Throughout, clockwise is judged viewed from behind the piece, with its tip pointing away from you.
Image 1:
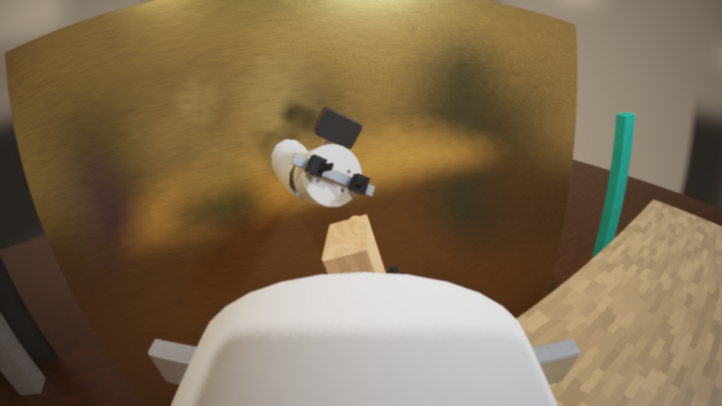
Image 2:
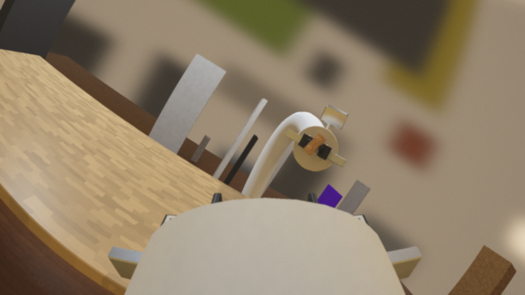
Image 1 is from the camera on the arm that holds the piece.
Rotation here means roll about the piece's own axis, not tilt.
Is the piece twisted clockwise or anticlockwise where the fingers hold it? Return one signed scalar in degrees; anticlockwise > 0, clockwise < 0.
+17
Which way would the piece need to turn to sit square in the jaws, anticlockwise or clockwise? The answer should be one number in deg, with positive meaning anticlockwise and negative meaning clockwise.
-17
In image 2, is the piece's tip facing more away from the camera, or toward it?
Toward
